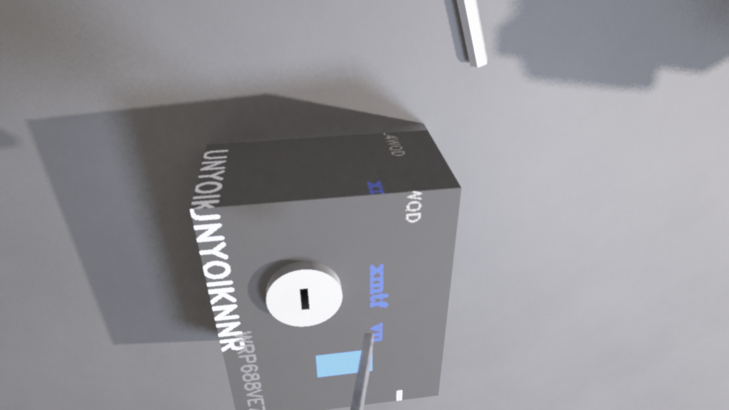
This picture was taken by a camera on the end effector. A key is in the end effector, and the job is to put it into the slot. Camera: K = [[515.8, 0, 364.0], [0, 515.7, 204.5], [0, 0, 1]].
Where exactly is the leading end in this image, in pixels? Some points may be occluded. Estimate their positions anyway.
(369, 336)
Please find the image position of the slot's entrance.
(304, 299)
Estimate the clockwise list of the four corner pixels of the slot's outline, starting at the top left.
(299, 288), (308, 287), (309, 309), (301, 310)
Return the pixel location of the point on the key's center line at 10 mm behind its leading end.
(364, 369)
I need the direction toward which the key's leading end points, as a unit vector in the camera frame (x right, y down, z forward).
[0.14, -0.52, 0.85]
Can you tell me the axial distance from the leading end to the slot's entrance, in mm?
30.1
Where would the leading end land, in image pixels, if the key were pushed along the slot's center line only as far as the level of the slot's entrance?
(354, 259)
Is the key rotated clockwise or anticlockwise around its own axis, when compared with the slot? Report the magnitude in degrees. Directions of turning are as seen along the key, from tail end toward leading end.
1° clockwise
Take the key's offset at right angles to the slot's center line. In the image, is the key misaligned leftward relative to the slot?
No
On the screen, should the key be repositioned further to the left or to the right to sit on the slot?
It should be repositioned further to the left.
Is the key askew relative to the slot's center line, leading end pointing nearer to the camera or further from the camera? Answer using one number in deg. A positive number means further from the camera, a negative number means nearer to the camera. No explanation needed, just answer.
2
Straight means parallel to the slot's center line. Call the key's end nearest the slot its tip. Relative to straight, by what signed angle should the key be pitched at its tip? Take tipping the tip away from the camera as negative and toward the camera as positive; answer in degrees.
+2°
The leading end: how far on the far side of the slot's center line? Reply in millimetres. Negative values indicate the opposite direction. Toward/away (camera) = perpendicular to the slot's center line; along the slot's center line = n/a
-12.6
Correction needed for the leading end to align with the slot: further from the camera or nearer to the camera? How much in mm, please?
12.6 mm further
